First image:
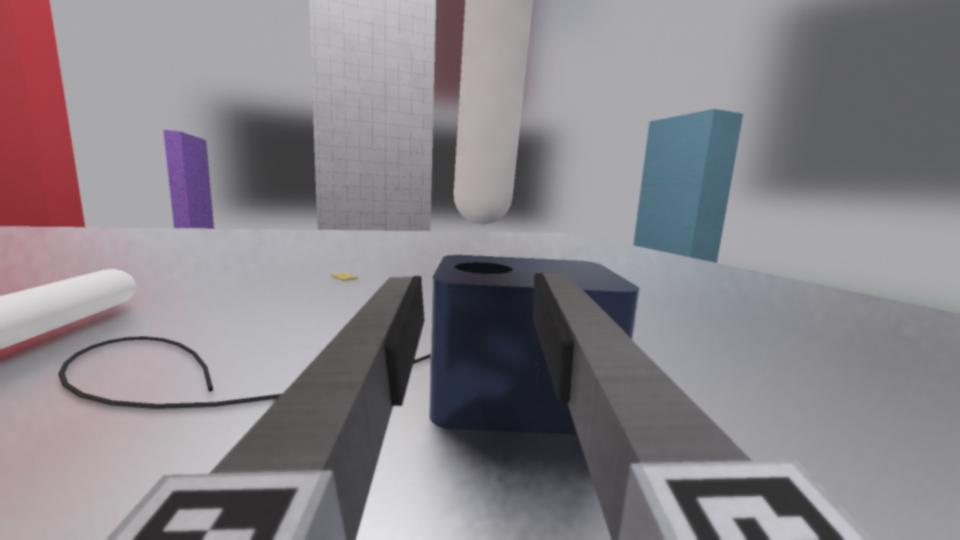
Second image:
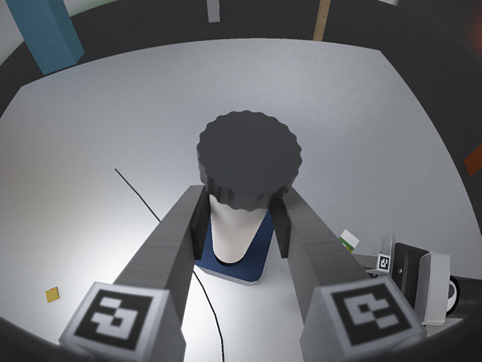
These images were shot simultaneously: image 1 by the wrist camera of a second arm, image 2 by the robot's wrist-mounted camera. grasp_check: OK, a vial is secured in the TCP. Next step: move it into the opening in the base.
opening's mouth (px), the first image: [483, 267]
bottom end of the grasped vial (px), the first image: [480, 223]
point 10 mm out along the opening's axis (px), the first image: [484, 246]
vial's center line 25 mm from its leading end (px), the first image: [485, 165]
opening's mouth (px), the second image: [229, 252]
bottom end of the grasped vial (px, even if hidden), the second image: [229, 250]
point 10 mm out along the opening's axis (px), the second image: [228, 249]
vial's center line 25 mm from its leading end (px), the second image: [230, 242]
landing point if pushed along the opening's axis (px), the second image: [230, 255]
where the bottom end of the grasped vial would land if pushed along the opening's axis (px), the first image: [478, 268]
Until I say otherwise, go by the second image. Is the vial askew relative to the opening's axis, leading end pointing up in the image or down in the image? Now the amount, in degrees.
0°
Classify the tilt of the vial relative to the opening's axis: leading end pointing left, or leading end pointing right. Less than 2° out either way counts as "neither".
left
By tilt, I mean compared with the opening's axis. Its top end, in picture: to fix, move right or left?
left
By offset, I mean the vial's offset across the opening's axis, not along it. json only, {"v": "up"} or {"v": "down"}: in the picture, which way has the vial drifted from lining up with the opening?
{"v": "down"}
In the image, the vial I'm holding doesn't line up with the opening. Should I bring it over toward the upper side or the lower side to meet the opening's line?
upper
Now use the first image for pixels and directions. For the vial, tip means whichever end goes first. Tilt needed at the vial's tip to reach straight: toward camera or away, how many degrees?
Toward, 5°
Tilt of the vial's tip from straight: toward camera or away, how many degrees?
Away, 5°
